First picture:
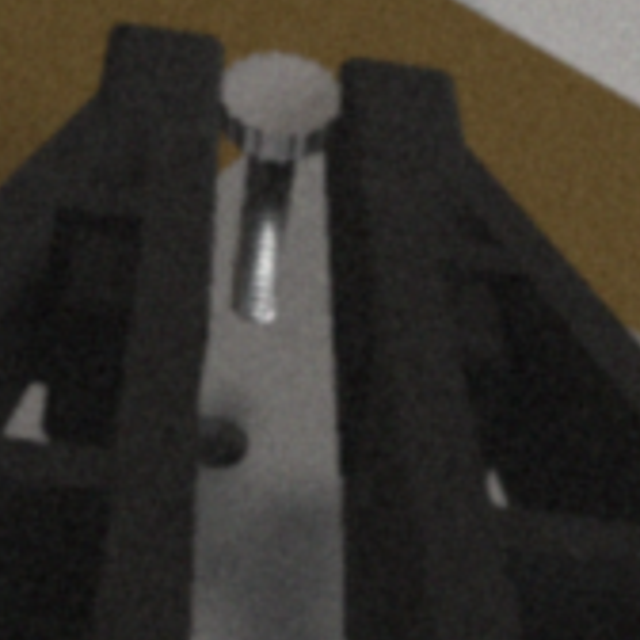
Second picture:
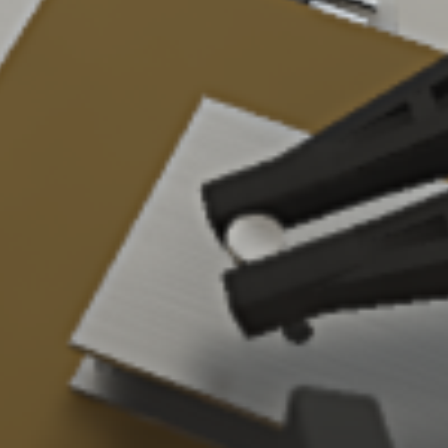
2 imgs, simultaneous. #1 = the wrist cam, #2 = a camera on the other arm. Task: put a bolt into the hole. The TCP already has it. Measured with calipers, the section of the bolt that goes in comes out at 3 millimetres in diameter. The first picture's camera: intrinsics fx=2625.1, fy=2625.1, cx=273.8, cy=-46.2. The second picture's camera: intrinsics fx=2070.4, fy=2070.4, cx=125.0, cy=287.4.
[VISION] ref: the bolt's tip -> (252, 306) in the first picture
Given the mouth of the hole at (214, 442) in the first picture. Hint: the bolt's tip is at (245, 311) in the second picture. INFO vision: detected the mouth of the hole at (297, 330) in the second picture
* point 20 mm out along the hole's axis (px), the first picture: (262, 203)
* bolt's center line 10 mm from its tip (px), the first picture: (268, 187)
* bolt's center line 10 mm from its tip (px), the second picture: (251, 270)
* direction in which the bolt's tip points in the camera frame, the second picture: [-0.03, 0.53, 0.85]
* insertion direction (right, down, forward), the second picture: [-0.02, 0.57, 0.82]
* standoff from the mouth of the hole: 5 mm
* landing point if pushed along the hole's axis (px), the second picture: (242, 330)
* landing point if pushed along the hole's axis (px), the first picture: (241, 357)
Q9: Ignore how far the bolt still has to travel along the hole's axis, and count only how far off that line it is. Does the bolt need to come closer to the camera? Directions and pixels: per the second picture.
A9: No.
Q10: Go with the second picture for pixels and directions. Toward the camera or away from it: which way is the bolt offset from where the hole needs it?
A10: Toward
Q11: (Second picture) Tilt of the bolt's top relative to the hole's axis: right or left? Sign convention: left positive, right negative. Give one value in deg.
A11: -1
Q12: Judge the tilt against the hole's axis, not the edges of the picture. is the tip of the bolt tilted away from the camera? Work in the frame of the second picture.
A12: yes
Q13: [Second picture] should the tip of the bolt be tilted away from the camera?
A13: no
